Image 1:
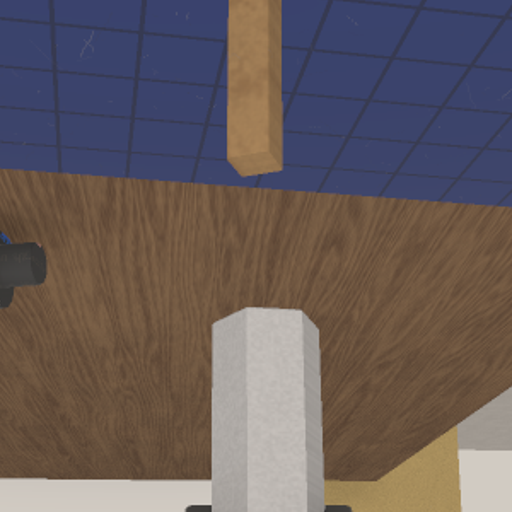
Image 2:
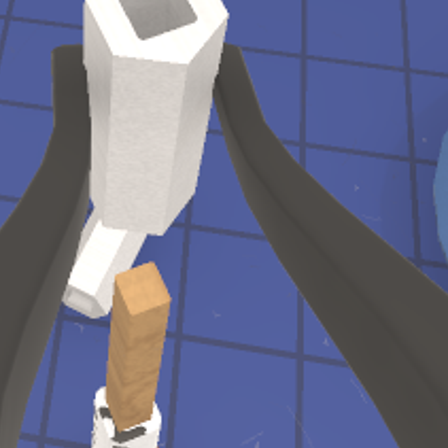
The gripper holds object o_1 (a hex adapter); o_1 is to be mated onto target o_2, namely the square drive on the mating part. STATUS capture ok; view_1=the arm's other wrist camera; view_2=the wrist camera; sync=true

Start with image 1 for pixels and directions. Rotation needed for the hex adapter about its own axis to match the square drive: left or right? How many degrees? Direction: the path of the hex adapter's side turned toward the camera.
Right, 0.8°
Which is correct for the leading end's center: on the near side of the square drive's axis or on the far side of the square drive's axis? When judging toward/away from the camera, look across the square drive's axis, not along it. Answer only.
Far side
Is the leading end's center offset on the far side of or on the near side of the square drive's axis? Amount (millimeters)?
Far side, 3.9 mm
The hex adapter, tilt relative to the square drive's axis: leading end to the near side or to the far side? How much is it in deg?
Far side, 4.1°
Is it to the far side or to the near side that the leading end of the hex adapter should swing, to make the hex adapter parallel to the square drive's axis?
Near side
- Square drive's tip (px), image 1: (255, 164)
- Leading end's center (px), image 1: (266, 324)
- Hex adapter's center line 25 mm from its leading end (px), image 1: (268, 503)
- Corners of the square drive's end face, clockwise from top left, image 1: (225, 158), (268, 150), (283, 170), (242, 176)
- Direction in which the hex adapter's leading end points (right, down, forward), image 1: [-0.01, -0.94, 0.33]
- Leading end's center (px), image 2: (137, 185)
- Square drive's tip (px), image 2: (142, 287)
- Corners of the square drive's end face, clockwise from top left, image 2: (113, 275), (153, 260), (172, 300), (131, 315)
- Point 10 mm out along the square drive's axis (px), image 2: (146, 256)
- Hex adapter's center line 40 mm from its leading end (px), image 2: (154, 25)
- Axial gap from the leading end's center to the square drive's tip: 22.6 mm
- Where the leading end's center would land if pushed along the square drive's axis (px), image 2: (129, 262)
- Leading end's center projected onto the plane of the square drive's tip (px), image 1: (265, 176)
